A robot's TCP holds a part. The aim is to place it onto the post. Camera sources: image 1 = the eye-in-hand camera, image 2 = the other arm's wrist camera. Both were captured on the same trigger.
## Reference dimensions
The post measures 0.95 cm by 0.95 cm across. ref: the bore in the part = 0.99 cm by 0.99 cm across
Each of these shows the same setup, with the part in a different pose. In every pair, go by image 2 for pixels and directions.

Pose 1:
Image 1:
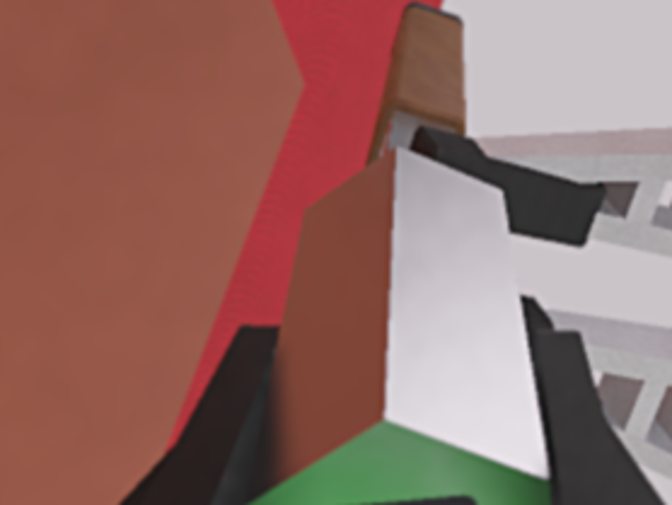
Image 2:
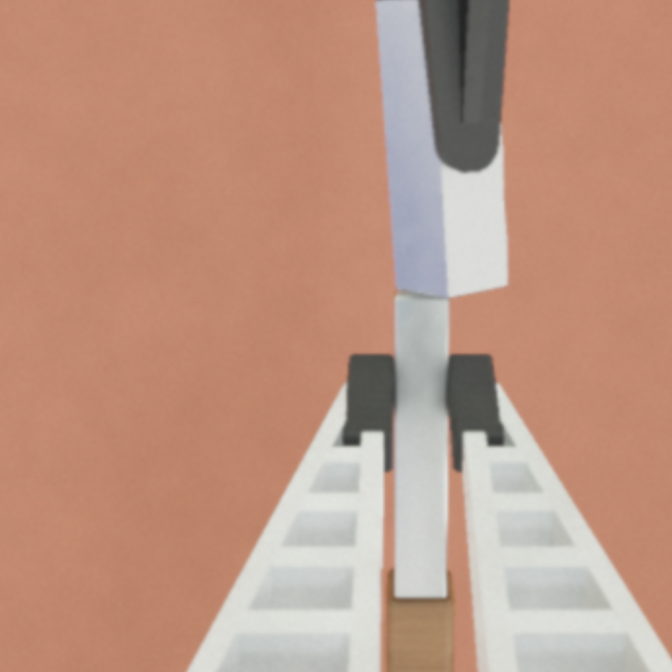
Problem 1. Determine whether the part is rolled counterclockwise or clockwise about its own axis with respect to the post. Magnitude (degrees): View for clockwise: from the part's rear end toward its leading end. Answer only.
Counterclockwise, 23 degrees

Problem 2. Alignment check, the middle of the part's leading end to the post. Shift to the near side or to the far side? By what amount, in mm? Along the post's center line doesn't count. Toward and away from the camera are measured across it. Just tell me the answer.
Near side, 1 mm

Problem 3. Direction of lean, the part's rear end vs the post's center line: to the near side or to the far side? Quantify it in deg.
Near side, 3 degrees

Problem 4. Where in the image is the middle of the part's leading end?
[453, 277]

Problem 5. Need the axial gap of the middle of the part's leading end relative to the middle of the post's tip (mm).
2 mm

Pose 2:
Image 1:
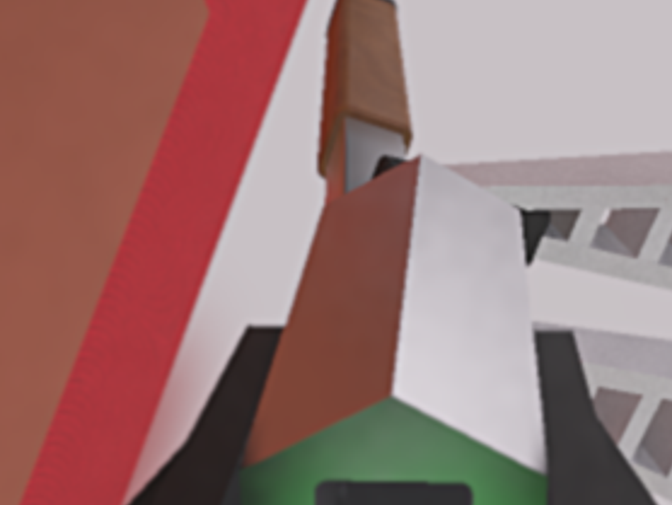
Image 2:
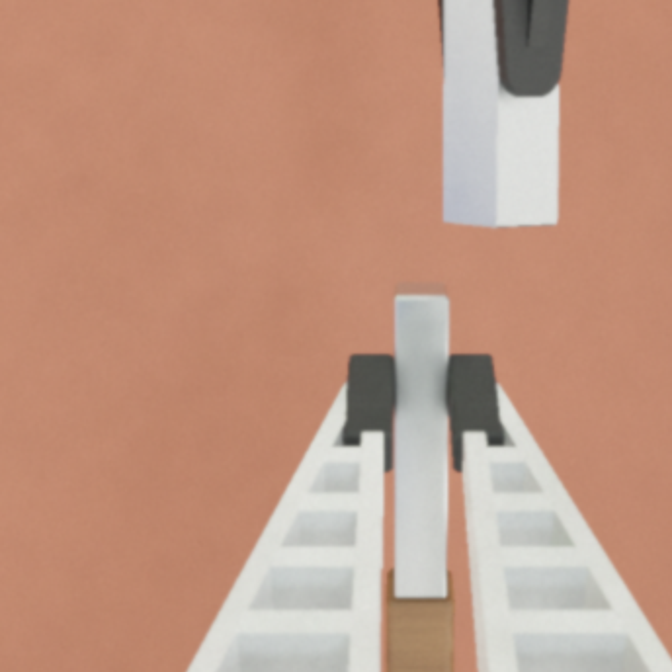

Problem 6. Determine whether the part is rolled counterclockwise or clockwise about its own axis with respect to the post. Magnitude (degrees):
Counterclockwise, 19 degrees

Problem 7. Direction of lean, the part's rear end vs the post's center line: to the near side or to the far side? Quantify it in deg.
Far side, 5 degrees

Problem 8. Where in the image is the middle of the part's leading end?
[501, 219]

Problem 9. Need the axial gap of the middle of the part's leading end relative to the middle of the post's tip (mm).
13 mm

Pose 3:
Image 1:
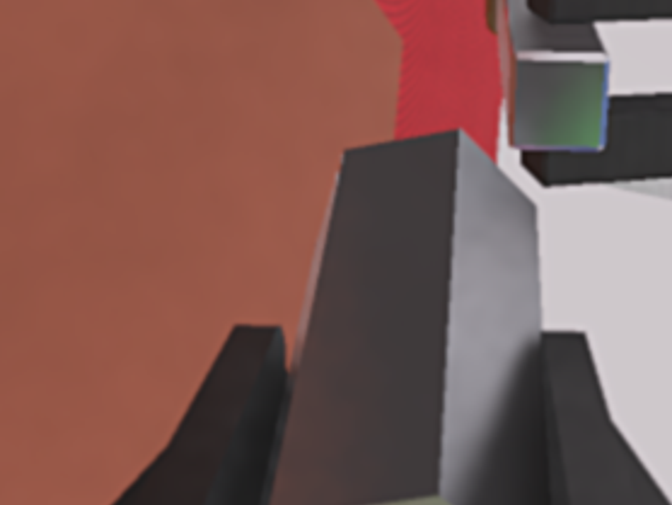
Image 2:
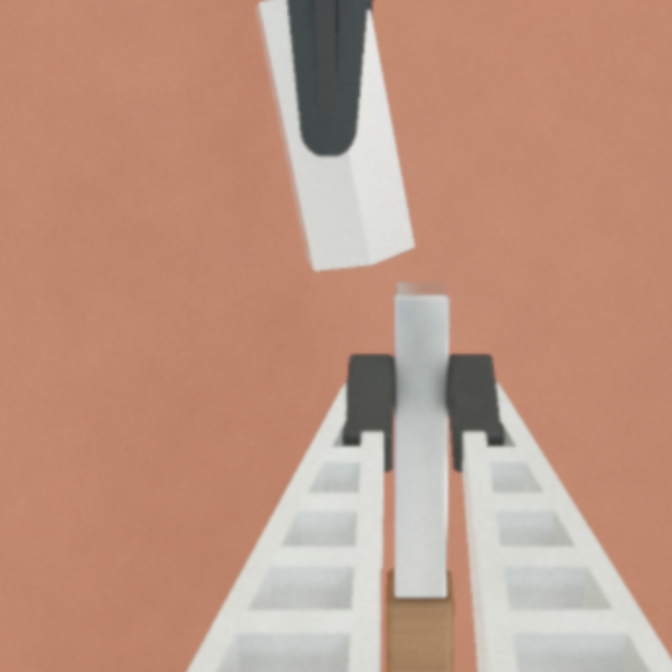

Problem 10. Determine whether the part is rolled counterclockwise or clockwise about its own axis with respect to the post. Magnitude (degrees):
Clockwise, 17 degrees

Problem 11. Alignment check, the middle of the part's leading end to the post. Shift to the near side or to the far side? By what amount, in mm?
Near side, 13 mm

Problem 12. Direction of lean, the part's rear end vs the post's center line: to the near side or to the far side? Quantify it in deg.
Far side, 1 degree

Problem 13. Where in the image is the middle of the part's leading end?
[359, 254]

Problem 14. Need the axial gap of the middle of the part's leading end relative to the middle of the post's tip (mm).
3 mm

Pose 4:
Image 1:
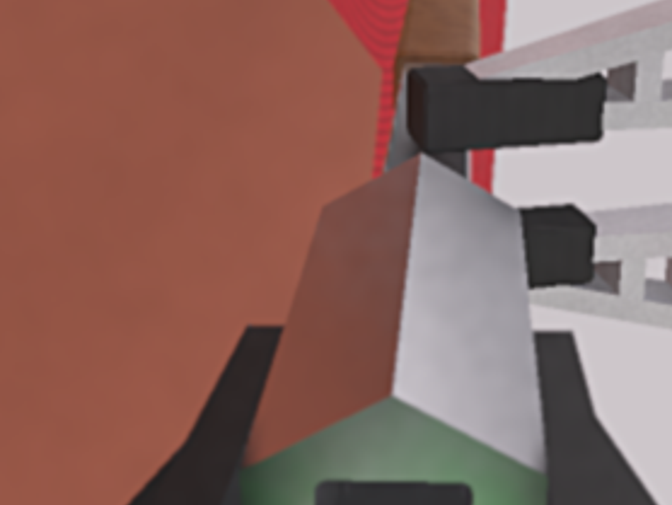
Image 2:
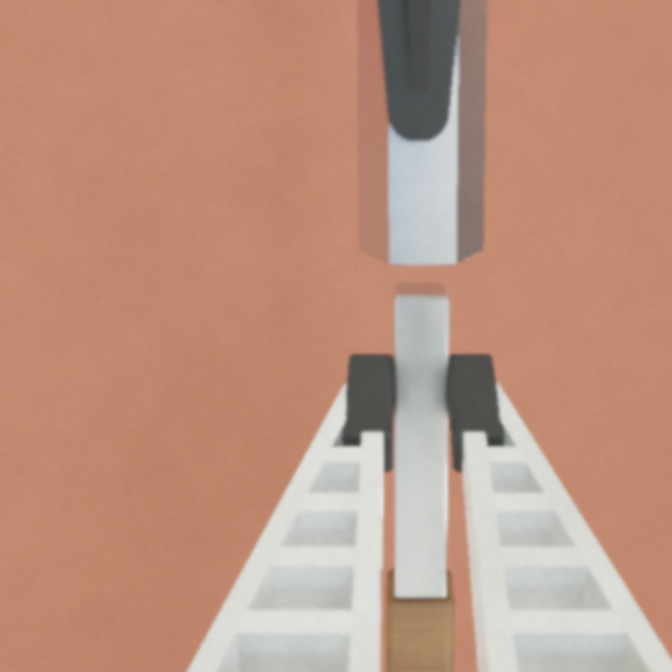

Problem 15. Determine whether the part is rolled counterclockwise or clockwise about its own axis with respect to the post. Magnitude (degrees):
0 degrees

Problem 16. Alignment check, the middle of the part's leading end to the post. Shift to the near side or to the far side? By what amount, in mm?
0 mm

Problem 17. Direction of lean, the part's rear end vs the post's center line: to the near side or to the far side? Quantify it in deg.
0 degrees

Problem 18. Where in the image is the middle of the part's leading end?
[421, 251]

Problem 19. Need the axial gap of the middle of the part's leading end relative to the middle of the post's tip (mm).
7 mm
